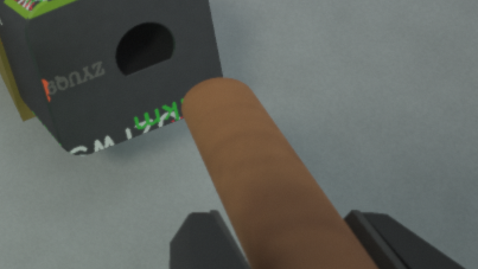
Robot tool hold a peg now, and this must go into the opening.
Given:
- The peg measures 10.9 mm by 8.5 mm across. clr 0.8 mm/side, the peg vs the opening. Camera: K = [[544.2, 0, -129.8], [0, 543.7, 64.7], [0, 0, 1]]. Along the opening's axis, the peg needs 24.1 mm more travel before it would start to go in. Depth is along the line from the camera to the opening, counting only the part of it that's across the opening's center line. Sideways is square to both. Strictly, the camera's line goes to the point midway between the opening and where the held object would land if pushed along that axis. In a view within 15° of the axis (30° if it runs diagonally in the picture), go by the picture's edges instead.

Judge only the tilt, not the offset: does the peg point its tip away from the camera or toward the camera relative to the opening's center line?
away
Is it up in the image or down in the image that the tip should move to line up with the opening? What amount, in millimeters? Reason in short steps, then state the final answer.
Tip at (217, 106), opening at (145, 51)
Gap along the axis ≈ 24.1 mm
Pushed straight in, it lands at (140, 59)
Its miss has a component of 9.5 px down in the image
Scale that way ≈ 4.98 px/mm
Offset = 9.5 / 4.98 = 1.9 mm
Answer: up, 1.9 mm
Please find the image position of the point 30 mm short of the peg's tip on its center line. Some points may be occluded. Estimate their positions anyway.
(290, 233)
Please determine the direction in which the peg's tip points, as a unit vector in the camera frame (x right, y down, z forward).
[0.26, -0.45, 0.86]
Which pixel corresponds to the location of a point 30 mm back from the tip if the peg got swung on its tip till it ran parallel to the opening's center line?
(391, 210)
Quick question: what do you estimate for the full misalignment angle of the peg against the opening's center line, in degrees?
20 deg
